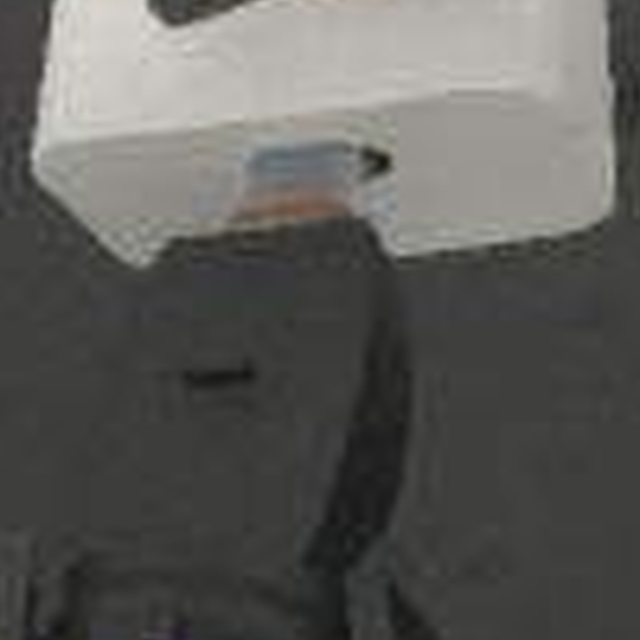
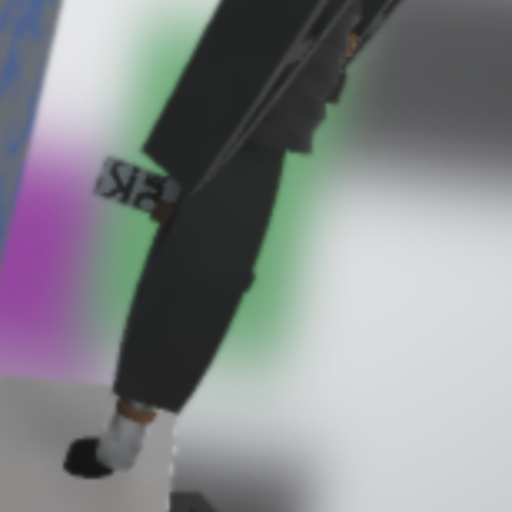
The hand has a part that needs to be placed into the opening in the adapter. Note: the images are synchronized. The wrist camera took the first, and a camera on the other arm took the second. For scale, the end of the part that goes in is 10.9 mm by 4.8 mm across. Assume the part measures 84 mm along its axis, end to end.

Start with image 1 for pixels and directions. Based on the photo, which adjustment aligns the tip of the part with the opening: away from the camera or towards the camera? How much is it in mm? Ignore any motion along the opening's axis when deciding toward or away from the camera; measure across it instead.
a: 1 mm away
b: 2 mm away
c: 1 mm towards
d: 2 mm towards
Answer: b
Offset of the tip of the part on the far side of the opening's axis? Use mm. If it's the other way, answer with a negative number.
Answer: -2
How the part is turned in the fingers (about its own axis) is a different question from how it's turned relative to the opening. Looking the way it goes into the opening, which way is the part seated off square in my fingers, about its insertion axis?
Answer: Counterclockwise
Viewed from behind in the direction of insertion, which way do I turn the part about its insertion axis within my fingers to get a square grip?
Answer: Clockwise
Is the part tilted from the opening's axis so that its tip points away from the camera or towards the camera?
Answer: away
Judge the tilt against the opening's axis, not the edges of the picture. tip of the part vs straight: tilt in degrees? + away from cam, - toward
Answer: +16°
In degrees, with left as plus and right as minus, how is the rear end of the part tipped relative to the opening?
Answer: +6°
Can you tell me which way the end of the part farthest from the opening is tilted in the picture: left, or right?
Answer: Left
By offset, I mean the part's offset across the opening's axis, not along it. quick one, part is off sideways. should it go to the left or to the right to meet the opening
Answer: to the right
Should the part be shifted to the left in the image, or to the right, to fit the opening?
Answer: It should be shifted to the right.
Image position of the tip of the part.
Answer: [306, 162]
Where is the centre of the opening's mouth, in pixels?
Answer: [323, 167]
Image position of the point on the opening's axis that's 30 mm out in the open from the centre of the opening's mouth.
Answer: [306, 488]
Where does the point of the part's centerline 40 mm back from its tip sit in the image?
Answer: [218, 545]
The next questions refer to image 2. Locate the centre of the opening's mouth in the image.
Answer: [92, 457]
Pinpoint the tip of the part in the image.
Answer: [115, 451]
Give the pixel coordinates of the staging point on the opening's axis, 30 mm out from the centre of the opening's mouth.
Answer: [105, 236]
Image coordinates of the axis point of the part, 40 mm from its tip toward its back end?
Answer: [232, 167]
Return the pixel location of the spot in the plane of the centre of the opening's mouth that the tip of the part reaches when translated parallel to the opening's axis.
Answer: [114, 457]
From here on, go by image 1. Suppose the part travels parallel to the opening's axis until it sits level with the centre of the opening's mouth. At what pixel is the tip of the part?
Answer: [306, 154]
